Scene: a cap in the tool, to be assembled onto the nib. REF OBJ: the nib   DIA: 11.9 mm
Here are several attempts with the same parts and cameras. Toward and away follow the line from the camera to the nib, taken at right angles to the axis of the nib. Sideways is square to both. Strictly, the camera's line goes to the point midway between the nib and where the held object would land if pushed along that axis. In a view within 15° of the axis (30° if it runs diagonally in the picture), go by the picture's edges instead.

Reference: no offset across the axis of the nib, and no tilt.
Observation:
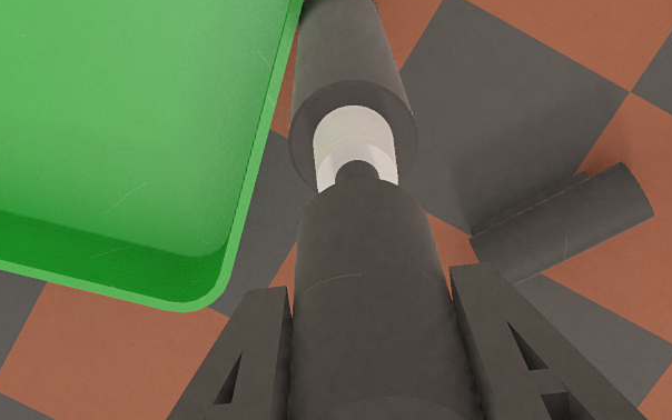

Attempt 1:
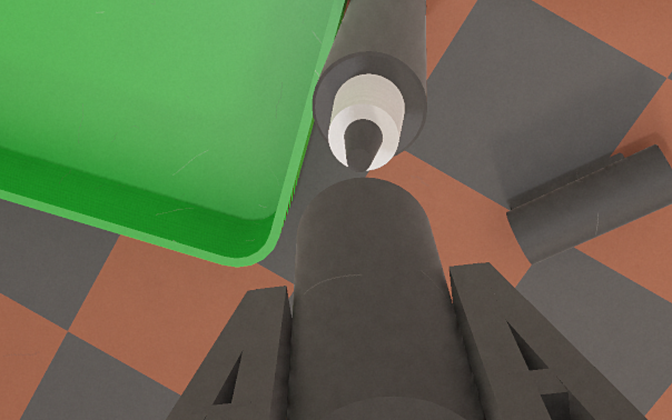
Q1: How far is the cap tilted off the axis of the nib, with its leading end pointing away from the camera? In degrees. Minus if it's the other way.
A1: +1
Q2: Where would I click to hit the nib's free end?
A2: (358, 160)
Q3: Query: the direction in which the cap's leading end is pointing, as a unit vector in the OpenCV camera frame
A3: [0.03, -0.26, 0.96]

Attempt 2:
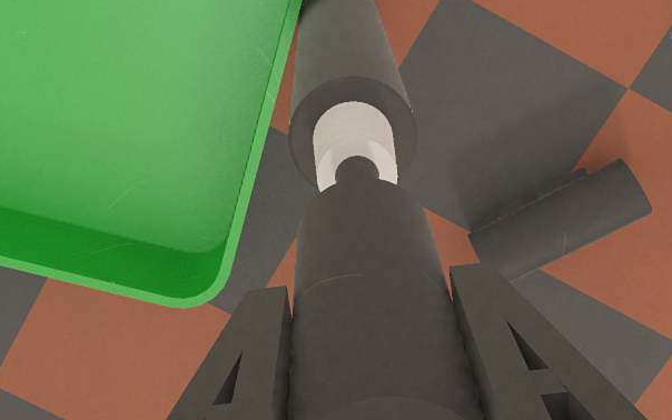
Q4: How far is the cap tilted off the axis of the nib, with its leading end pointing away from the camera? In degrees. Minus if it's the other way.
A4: 0
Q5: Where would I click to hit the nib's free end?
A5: (360, 206)
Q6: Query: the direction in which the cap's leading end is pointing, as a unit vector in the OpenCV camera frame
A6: [0.03, -0.26, 0.96]

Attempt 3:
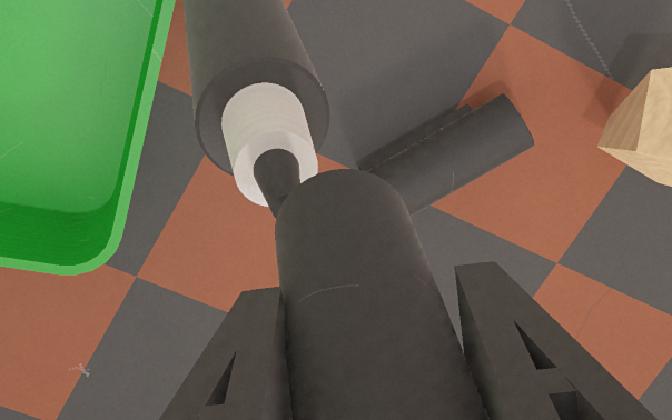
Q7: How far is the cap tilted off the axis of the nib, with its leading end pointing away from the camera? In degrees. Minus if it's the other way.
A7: +3
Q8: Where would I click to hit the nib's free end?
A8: (286, 208)
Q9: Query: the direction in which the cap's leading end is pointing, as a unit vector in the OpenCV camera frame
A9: [-0.06, -0.34, 0.94]

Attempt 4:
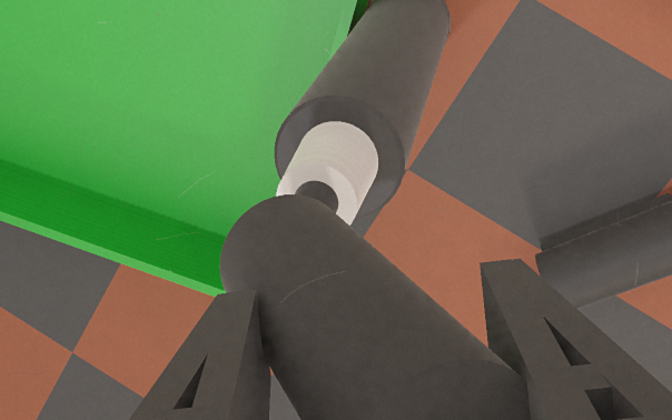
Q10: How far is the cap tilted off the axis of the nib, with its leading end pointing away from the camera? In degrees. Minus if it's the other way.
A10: +20
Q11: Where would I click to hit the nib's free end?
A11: (298, 235)
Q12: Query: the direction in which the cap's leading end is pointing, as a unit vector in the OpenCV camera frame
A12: [-0.28, -0.17, 0.95]

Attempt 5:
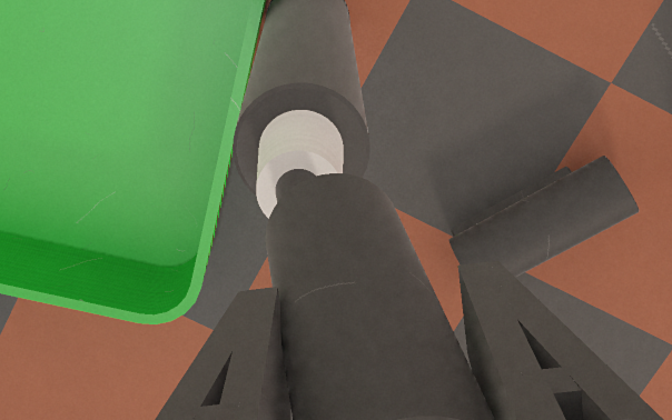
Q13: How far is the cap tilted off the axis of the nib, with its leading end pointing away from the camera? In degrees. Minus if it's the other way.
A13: -3
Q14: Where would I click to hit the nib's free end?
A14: (297, 224)
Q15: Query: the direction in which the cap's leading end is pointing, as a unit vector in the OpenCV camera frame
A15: [-0.09, -0.31, 0.95]

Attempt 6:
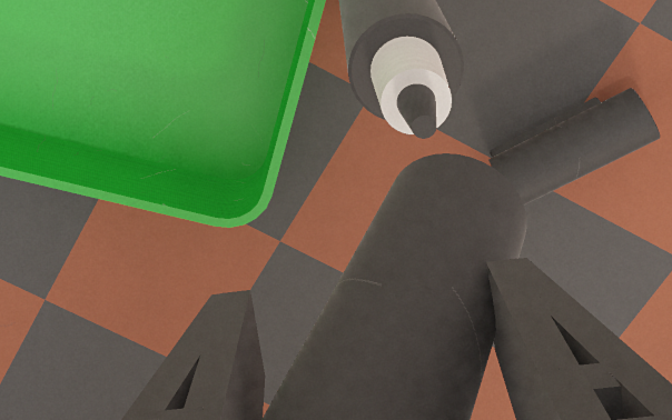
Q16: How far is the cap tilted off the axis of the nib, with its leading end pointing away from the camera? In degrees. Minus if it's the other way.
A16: 0
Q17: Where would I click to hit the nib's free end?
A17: (424, 127)
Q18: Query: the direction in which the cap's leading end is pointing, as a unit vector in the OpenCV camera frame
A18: [0.38, -0.42, 0.82]
